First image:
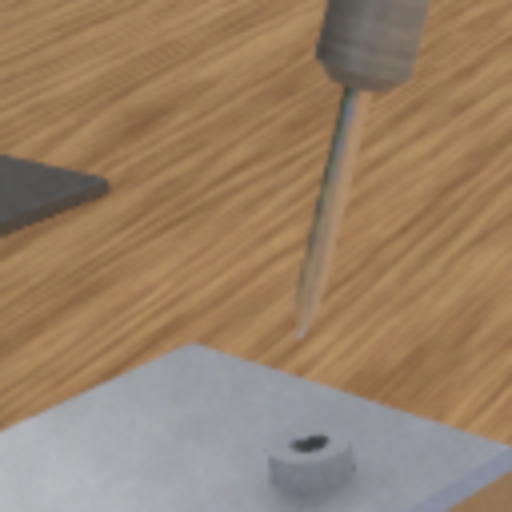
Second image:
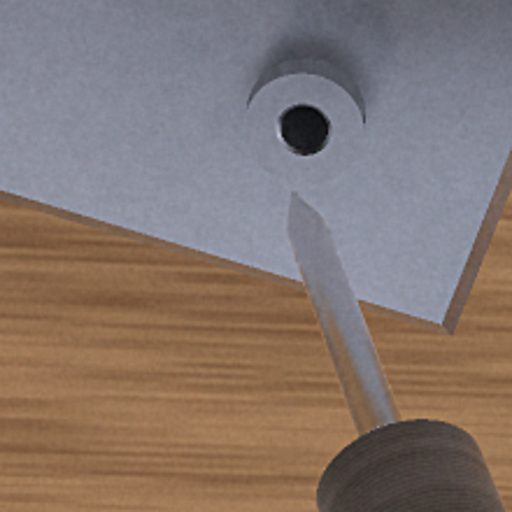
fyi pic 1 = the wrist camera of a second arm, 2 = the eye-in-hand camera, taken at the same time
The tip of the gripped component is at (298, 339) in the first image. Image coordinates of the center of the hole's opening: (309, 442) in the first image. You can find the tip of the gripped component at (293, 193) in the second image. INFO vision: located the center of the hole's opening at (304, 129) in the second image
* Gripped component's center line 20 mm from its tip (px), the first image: (338, 169)
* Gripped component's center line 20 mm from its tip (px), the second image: (356, 364)

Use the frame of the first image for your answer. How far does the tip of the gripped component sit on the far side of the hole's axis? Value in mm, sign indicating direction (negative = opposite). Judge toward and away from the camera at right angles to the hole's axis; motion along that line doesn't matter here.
-0.1

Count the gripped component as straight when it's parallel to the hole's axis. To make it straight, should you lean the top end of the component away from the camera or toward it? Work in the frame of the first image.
toward

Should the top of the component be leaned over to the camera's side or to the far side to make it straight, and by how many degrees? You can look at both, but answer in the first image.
To the camera's side, 7.0 degrees.
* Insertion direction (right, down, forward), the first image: [0.06, 0.92, 0.39]
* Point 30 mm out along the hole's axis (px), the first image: (280, 199)
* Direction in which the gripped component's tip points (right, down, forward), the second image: [-0.34, -0.62, 0.71]

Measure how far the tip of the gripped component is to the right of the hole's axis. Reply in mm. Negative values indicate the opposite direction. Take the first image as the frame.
0.1
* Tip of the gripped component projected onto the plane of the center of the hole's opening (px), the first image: (310, 443)
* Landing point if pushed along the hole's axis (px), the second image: (303, 131)
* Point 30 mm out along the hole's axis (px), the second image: (278, 288)
